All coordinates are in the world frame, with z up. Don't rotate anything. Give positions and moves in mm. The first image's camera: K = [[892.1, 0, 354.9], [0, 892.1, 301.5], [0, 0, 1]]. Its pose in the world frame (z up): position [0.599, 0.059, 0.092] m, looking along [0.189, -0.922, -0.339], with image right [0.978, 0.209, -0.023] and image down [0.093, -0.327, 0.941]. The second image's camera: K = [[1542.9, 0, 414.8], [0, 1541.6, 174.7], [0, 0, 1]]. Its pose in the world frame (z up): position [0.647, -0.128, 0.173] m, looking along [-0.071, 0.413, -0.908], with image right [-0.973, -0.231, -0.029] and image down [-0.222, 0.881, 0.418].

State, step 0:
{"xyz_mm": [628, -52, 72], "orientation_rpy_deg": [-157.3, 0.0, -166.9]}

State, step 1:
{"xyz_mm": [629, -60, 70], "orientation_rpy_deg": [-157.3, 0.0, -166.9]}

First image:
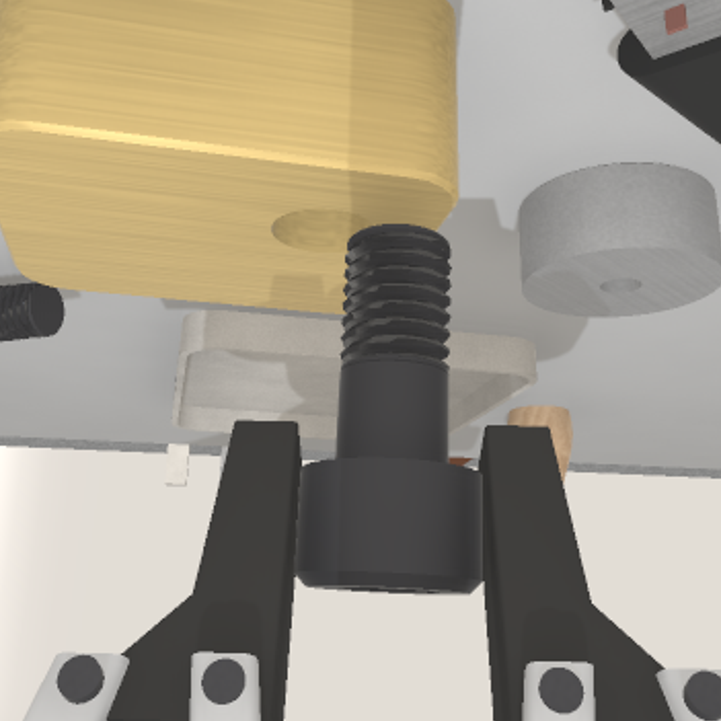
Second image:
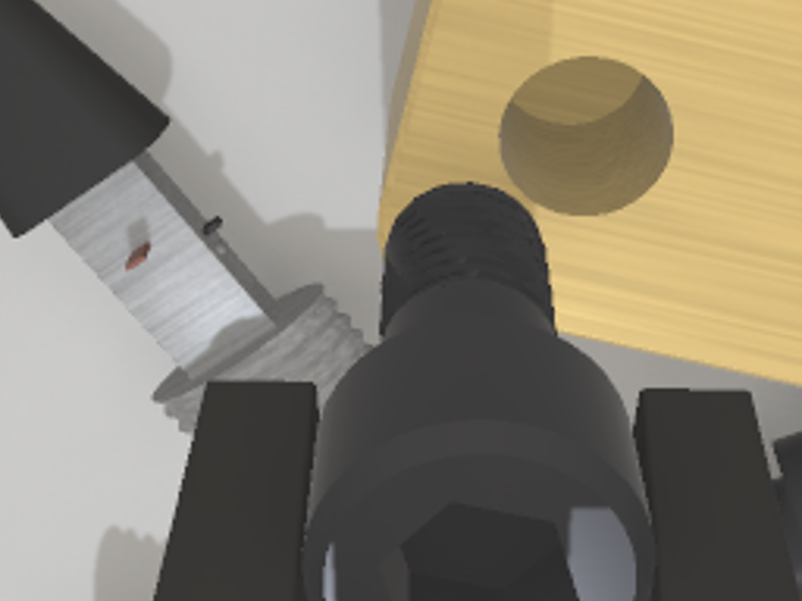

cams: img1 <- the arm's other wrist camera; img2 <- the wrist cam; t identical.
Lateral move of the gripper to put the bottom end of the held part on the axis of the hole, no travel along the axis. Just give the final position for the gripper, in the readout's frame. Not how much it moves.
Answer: [620, -72, 70]

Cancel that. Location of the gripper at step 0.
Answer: [628, -52, 72]

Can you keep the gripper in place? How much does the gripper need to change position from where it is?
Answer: [0, 0, 0]
